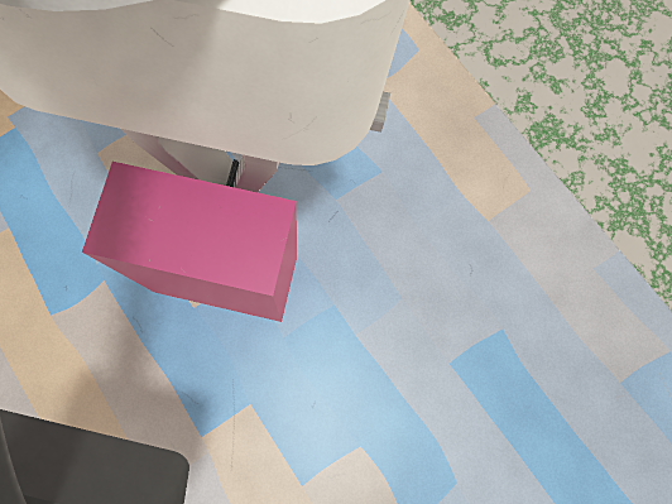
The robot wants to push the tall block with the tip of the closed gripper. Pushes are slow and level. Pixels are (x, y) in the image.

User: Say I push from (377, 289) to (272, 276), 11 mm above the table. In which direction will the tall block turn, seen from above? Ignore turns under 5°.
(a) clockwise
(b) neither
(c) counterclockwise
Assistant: b
